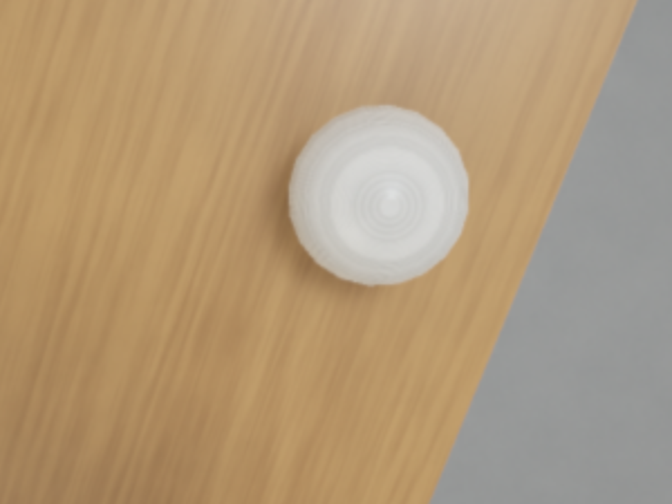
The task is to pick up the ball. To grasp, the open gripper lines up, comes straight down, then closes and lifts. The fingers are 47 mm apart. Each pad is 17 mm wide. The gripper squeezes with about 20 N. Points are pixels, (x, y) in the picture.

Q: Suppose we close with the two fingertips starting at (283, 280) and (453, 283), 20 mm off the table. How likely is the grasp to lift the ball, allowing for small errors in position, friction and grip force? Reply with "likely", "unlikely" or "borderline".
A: borderline
